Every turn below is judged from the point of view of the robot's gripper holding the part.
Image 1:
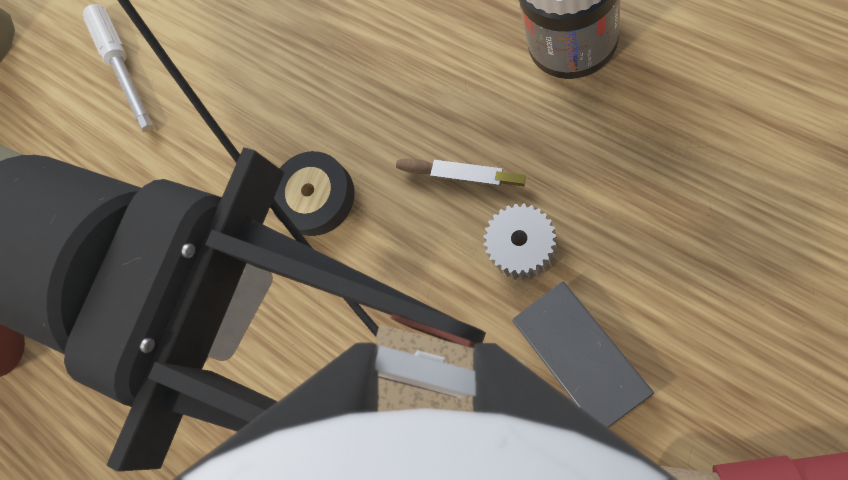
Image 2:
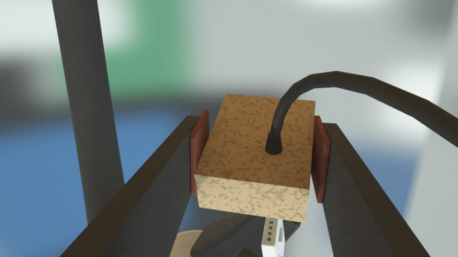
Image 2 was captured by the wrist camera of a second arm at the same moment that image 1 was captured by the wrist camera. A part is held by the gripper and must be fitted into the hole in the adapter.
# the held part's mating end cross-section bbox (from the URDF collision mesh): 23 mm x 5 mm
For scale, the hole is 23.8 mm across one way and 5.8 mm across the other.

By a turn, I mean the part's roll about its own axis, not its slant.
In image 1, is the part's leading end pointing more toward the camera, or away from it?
Away
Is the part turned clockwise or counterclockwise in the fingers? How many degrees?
14 deg clockwise
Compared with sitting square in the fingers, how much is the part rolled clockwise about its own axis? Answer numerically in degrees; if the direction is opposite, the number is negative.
14
